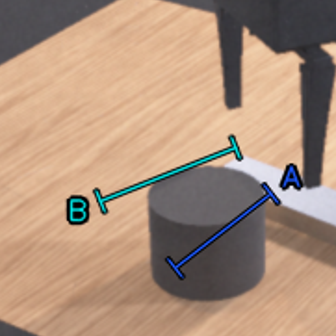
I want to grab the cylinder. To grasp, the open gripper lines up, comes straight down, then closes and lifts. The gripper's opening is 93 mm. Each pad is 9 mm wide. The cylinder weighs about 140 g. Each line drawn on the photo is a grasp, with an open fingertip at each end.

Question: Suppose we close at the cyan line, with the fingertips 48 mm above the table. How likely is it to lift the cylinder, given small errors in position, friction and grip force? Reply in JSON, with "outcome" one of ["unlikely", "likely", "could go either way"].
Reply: {"outcome": "unlikely"}
